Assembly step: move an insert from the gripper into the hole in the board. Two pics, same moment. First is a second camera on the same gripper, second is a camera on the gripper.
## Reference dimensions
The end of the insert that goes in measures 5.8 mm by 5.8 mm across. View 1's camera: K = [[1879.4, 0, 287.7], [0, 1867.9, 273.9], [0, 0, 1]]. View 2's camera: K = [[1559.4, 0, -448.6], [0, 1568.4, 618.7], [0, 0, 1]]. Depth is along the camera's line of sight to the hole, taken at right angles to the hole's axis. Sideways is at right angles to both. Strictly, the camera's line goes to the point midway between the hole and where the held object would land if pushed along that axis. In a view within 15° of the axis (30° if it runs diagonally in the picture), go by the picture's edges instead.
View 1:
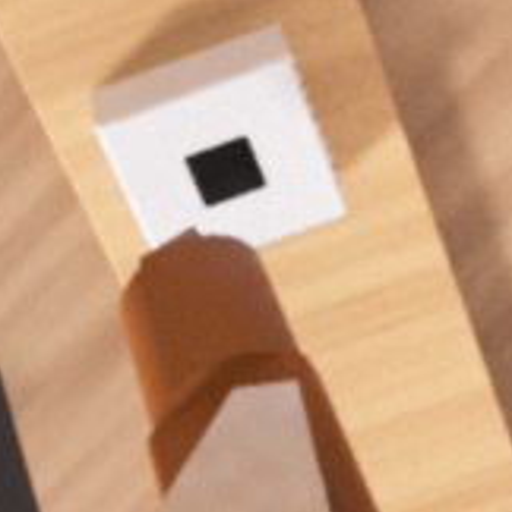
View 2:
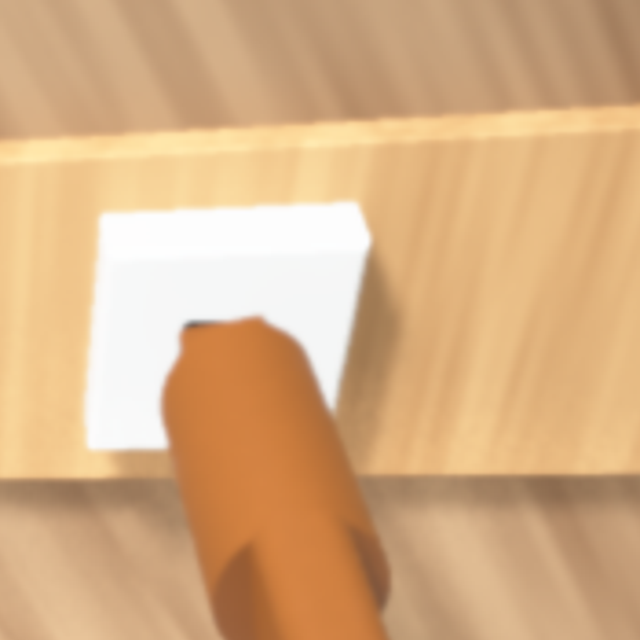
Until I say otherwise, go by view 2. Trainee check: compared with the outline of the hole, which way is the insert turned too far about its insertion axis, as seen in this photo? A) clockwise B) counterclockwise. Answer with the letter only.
B
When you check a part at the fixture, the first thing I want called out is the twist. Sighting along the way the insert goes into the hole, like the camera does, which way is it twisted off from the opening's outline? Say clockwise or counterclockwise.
counterclockwise
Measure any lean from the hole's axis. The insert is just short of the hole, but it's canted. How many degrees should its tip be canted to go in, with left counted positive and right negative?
-3°
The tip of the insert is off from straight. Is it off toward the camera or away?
toward
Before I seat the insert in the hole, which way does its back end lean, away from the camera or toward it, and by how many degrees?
Away from the camera, by 6 degrees.
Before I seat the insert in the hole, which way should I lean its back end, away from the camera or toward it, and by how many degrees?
Toward the camera, by 6 degrees.
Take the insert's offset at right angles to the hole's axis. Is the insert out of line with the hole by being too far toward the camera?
Yes
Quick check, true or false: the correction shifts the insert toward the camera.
False
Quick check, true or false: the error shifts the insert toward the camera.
True
